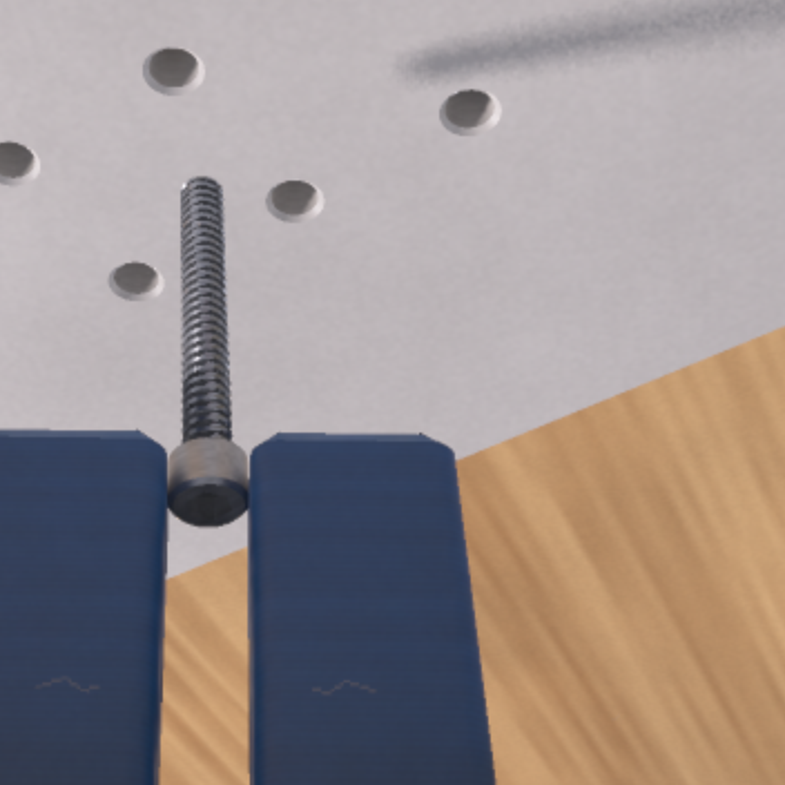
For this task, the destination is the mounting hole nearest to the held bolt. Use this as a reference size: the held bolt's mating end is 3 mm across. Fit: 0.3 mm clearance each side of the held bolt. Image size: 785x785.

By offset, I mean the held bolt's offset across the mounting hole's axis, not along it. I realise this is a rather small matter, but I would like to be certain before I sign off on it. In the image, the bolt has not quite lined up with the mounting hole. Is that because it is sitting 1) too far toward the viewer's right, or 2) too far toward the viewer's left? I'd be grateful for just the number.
1

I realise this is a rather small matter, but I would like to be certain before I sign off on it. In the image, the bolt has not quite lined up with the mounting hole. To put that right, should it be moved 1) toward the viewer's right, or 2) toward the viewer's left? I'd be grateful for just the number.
2

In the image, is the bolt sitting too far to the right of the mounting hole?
Yes

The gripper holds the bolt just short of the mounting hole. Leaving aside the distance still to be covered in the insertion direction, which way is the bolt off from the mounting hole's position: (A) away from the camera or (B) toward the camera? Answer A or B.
A

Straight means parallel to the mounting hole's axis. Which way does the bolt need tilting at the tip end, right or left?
Right

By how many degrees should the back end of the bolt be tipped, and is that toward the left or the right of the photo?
3°, toward the left.

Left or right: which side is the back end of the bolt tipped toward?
Right
